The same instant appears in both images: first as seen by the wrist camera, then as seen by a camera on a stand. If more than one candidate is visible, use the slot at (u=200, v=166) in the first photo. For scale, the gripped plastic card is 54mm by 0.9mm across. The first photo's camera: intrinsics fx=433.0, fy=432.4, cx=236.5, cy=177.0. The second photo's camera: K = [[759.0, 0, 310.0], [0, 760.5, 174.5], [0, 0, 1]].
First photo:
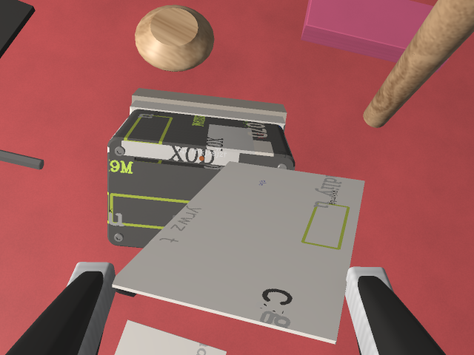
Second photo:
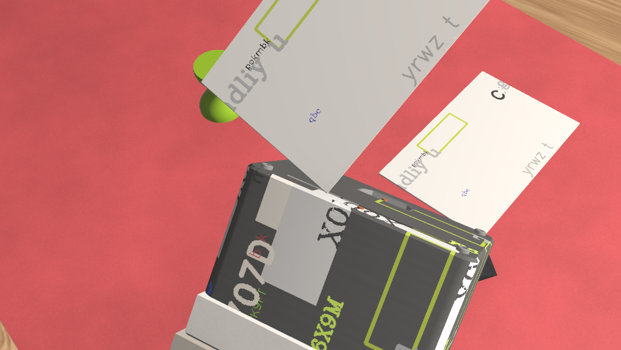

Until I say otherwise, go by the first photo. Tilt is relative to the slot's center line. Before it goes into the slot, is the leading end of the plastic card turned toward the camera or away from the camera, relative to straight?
away
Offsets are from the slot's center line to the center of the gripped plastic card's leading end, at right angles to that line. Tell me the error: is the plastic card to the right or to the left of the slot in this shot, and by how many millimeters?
To the right, 37.3 millimeters
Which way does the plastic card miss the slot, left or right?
right
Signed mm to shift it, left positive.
37.3 mm
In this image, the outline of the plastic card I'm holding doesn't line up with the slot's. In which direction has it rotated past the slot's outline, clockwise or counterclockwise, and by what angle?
Counterclockwise, 5.6°.
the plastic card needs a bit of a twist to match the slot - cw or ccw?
cw
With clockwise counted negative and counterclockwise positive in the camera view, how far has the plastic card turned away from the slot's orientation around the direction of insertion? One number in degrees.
+5.6°
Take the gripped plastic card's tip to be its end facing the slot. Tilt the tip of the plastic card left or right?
Left
